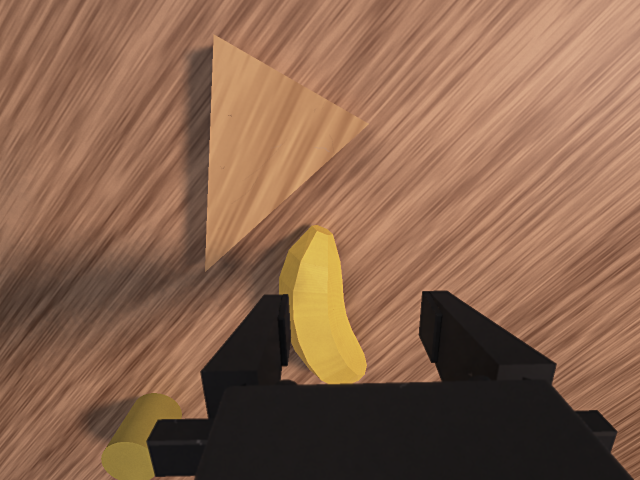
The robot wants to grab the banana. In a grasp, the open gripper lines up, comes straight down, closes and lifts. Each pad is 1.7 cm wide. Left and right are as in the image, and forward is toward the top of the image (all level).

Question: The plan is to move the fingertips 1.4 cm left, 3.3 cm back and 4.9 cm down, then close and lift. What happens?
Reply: The fingers miss it, and close on air.
